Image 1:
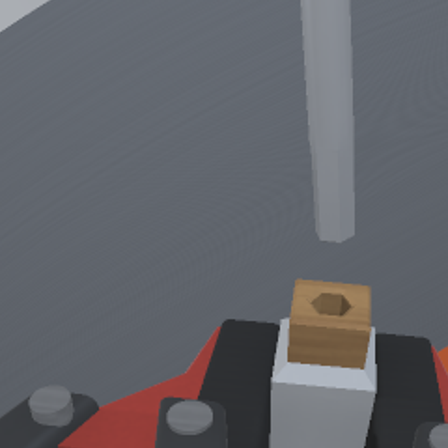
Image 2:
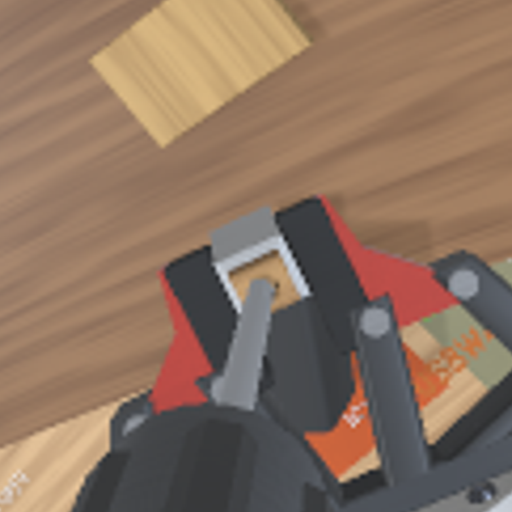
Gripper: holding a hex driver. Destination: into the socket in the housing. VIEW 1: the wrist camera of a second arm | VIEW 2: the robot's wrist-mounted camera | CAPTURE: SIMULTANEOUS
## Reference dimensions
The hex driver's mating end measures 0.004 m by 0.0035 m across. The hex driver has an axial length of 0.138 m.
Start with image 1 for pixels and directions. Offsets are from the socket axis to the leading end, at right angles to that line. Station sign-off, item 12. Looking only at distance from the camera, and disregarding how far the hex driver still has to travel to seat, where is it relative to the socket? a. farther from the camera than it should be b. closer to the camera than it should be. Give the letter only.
a
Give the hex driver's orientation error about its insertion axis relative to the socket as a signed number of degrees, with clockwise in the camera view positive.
13°
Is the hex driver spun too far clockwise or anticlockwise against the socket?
clockwise
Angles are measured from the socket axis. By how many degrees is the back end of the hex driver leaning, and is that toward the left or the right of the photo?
7°, toward the left.
